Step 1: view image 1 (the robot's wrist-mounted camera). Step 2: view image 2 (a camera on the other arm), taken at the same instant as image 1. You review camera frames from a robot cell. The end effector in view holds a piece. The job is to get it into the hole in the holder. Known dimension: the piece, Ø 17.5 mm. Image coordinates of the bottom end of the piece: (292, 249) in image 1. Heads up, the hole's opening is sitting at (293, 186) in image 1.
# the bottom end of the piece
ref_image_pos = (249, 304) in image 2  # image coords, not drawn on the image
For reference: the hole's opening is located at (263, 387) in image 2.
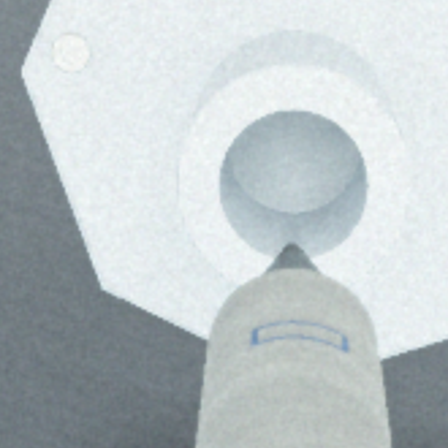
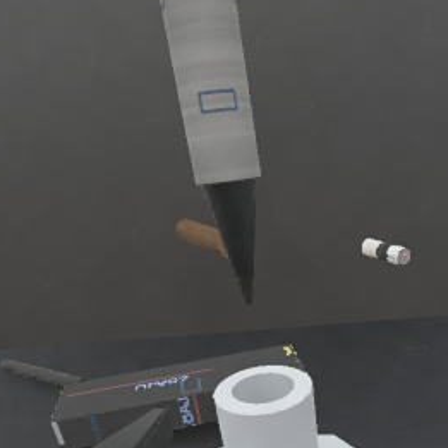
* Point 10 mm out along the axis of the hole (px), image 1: (293, 201)
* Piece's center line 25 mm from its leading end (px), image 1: (292, 320)
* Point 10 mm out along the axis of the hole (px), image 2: (258, 359)
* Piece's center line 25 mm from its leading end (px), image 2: (234, 215)
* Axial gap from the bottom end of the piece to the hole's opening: 27.2 mm
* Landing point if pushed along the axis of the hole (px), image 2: (261, 384)
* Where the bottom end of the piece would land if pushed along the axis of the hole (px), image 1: (292, 204)

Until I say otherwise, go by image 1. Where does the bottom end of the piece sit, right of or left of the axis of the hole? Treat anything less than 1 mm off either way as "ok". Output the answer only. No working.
ok

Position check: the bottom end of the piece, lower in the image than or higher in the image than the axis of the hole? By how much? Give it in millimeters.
2.4 mm lower

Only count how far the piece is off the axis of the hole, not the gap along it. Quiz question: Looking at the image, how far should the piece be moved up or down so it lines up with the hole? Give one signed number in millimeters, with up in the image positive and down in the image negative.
+2.4 mm

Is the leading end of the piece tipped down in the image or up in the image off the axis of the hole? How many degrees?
5 degrees up

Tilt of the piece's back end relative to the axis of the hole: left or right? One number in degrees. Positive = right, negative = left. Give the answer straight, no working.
0
